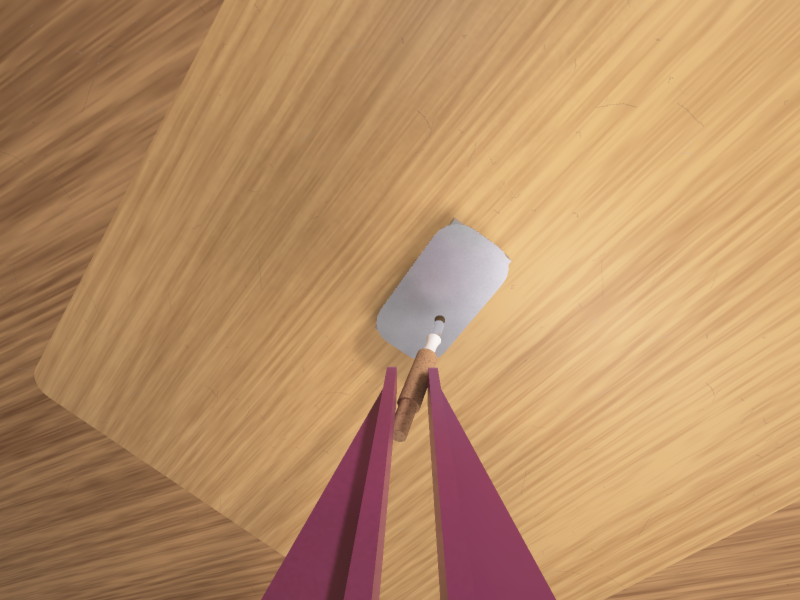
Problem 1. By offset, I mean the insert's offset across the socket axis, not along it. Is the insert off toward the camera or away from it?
toward
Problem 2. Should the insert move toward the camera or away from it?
away
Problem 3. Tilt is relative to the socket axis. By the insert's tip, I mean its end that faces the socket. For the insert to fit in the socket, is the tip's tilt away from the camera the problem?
No
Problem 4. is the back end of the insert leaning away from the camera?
yes
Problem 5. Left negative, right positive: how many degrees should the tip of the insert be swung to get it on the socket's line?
-11.5°
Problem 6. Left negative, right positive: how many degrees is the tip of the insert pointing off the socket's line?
11.5°
